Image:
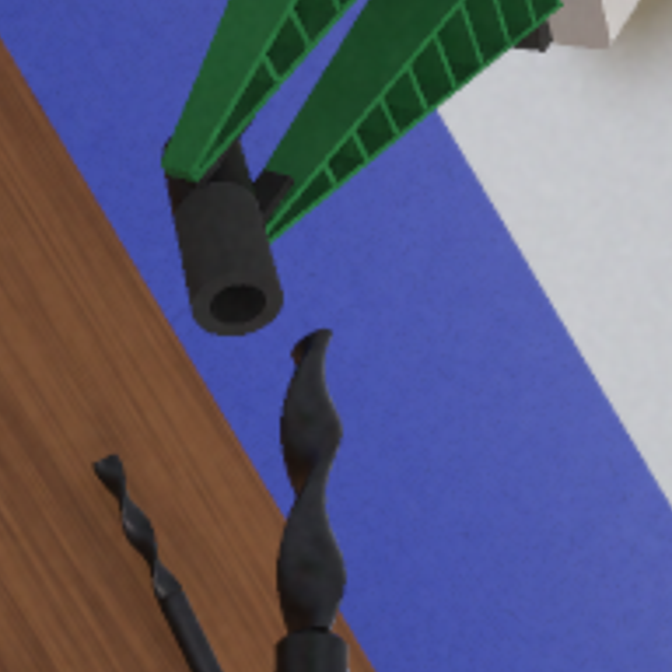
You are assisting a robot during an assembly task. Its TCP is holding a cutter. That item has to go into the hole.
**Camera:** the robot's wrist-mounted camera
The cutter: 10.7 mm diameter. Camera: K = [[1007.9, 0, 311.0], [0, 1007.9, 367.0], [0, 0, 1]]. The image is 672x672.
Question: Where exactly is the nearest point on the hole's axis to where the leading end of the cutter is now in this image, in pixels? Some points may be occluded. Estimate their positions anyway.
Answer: [259, 397]

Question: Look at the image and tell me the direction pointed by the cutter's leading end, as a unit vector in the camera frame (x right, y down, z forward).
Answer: [0.00, -0.77, 0.63]

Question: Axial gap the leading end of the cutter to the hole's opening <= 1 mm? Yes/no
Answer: No

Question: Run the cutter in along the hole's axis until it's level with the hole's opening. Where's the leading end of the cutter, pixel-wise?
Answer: [284, 252]

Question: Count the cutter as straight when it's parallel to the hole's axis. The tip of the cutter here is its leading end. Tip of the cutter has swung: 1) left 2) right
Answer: 2

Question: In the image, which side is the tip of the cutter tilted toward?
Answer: Right

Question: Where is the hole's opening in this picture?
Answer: [237, 304]

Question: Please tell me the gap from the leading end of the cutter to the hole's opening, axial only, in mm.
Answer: 24.4

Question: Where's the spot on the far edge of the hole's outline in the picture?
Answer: [243, 323]

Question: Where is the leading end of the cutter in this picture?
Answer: [311, 344]

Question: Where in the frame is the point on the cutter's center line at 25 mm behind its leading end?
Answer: [311, 460]

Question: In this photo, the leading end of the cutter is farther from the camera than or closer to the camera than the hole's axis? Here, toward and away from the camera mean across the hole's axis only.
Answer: Closer

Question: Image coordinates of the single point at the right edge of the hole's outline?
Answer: [265, 297]
